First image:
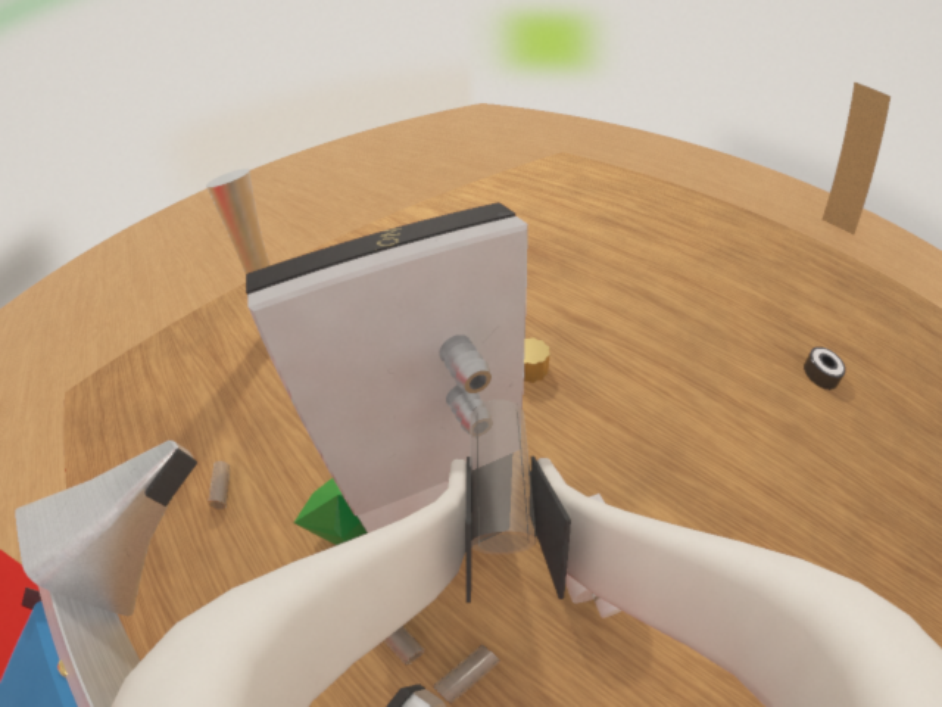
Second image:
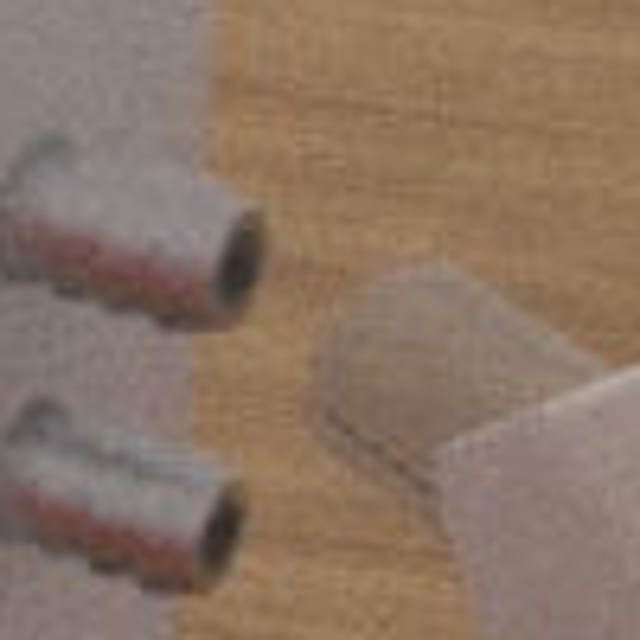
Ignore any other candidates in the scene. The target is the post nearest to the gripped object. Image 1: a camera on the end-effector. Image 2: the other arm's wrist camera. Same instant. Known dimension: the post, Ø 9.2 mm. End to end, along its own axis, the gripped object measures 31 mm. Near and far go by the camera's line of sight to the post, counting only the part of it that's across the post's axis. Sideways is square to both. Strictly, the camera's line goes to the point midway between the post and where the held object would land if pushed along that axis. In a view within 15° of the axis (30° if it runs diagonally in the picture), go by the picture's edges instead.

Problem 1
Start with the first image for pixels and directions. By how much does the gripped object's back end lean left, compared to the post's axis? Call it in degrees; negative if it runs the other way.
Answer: 24

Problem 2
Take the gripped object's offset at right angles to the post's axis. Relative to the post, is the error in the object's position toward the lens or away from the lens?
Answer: Away from the lens
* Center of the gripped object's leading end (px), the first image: (497, 416)
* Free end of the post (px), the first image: (478, 382)
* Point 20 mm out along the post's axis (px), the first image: (519, 441)
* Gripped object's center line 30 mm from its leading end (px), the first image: (503, 539)
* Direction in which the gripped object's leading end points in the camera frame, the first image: [0.00, -0.66, 0.75]
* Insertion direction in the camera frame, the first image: [-0.42, -0.57, 0.70]
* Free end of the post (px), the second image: (238, 270)
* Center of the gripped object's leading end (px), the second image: (391, 357)
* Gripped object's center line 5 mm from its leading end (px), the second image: (448, 399)
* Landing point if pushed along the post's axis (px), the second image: (235, 309)
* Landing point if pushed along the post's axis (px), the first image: (478, 389)
